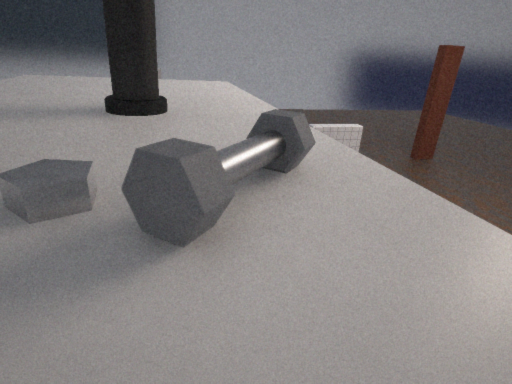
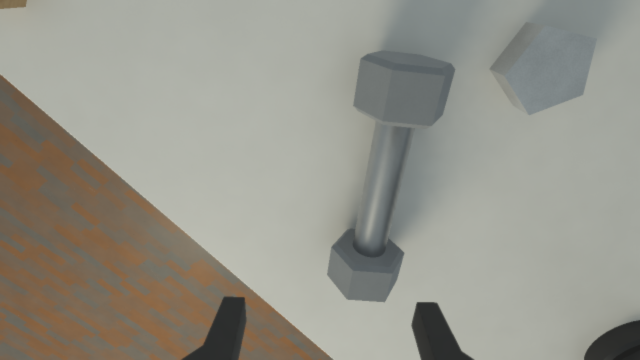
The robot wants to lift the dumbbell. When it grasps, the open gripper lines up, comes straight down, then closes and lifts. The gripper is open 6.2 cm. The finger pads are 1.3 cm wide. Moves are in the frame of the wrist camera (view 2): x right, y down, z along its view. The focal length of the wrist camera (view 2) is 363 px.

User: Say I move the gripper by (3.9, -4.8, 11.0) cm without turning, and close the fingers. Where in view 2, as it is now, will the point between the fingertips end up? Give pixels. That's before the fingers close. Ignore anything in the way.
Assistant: (383, 180)

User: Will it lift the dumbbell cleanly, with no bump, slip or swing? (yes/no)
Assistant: yes

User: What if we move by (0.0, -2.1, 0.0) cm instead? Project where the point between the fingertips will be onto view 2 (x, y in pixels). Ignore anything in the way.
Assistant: (330, 255)

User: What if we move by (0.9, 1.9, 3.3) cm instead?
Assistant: (348, 327)
